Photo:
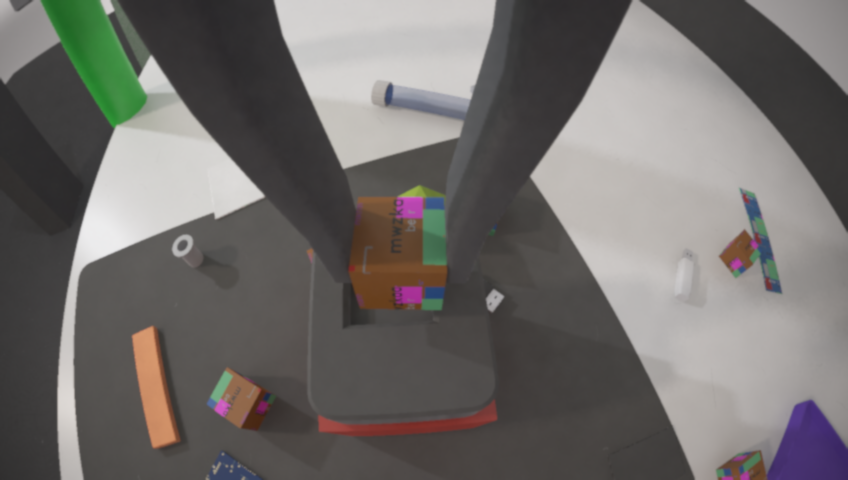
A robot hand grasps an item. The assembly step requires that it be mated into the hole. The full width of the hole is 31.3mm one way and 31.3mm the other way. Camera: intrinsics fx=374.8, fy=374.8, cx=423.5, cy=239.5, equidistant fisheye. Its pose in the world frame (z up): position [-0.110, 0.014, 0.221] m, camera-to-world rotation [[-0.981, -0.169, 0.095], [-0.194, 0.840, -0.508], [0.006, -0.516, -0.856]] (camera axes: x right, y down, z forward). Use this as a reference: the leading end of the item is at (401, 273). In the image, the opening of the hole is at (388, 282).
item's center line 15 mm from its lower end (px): (400, 251)
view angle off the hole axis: 25°
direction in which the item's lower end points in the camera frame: [-0.02, 0.56, 0.83]
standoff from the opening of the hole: 10.1 mm
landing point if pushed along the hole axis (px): (402, 285)

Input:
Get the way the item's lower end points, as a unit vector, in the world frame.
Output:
[0.00, 0.06, -1.00]

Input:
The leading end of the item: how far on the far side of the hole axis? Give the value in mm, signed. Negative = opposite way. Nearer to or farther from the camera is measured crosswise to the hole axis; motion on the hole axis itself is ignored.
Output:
-2.1

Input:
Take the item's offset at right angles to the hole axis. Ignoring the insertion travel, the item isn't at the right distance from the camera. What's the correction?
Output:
Move it farther from the camera.

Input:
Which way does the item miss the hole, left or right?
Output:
right

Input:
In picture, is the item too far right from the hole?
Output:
Yes

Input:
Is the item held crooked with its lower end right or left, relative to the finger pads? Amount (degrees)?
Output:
1° left

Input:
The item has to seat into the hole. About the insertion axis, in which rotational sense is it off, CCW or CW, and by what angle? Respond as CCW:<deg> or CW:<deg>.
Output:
CW:5

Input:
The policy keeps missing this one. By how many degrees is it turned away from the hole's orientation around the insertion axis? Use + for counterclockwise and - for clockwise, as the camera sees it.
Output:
-5°

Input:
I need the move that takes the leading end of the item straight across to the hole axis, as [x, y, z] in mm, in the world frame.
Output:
[5.7, -0.1, 0.0]

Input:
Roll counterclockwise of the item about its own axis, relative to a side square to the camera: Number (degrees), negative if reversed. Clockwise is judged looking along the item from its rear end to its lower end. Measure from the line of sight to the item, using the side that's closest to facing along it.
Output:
-5

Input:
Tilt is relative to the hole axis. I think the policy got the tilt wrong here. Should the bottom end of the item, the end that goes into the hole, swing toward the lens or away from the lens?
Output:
away

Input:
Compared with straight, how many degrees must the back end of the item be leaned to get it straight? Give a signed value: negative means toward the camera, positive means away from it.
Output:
-3°
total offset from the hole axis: 5.7 mm
